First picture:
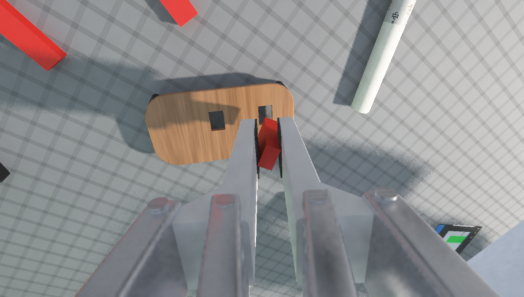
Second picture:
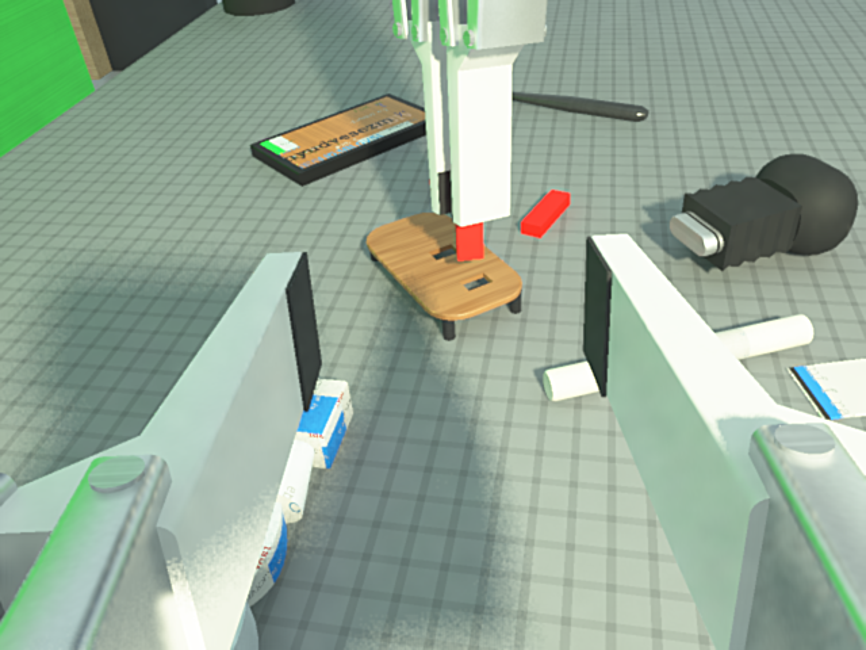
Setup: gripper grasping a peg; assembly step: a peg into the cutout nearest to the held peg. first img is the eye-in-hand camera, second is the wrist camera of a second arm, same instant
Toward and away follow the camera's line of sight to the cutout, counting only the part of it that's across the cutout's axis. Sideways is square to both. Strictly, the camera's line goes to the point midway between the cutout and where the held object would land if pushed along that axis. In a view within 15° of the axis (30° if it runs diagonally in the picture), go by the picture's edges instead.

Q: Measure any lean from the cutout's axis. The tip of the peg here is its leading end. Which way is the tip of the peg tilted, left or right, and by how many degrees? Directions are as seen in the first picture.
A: Right, 7.1 degrees
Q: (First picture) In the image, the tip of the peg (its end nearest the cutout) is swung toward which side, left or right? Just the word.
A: right
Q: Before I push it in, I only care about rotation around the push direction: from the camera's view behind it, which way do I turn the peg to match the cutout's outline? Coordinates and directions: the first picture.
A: Counterclockwise
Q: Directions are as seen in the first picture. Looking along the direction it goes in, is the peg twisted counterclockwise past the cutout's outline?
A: No.
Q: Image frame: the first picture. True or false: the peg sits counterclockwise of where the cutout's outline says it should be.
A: False.
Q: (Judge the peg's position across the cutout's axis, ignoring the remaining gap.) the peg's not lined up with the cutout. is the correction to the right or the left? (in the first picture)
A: to the right
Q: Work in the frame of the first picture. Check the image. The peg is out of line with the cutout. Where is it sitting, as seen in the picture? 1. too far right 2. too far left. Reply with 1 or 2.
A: 2
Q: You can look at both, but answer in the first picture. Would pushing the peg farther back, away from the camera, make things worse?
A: Yes
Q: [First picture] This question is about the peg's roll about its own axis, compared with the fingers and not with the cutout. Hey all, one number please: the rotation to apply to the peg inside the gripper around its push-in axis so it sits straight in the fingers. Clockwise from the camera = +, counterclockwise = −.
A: -23.4°
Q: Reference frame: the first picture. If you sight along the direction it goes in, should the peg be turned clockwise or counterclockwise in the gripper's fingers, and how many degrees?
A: Counterclockwise, 23.4 degrees
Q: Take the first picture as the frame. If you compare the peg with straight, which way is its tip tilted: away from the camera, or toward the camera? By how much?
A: Away from the camera, 9.5 degrees
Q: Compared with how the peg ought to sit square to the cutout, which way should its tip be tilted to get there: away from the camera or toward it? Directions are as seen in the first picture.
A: Toward it
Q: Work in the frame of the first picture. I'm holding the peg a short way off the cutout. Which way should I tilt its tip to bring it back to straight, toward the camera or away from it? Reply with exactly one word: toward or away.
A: toward
